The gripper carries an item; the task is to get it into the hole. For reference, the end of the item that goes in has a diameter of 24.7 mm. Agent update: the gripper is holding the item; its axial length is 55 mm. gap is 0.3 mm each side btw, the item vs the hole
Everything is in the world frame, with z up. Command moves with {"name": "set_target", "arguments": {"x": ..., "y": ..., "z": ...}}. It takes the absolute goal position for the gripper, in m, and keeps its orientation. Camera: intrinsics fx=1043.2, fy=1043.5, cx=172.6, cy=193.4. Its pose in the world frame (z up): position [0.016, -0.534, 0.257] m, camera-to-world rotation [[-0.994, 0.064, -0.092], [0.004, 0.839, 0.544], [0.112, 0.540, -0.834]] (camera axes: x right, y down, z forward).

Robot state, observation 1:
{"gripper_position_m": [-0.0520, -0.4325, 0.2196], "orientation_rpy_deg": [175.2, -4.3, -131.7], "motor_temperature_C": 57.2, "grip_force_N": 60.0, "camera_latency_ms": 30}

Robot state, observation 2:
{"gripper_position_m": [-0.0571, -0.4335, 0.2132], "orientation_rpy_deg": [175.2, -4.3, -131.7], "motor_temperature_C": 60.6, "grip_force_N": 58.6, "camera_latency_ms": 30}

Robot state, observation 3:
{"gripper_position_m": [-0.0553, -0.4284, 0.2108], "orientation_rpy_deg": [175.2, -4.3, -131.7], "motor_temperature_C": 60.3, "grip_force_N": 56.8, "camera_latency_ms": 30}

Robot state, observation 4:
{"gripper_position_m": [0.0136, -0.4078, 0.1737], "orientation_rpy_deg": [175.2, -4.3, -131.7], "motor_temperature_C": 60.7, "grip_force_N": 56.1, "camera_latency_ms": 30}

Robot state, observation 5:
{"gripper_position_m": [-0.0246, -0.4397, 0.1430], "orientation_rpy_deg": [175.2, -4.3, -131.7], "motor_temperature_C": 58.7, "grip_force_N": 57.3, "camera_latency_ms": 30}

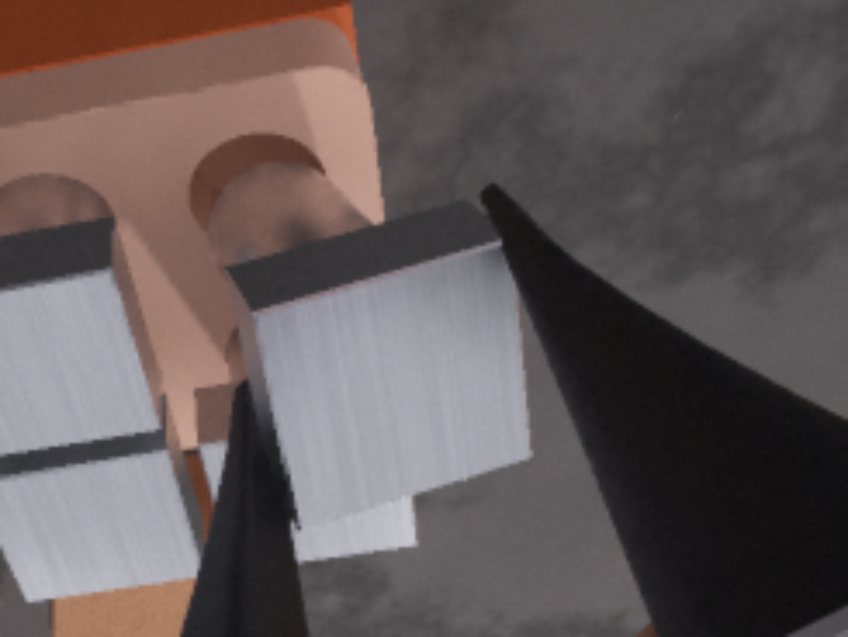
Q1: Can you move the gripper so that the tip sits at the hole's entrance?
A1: {"name": "set_target", "arguments": {"x": -0.0226, "y": -0.4423, "z": 0.1358}}
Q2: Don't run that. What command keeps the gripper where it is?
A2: {"name": "set_target", "arguments": {"x": -0.0246, "y": -0.4397, "z": 0.1430}}
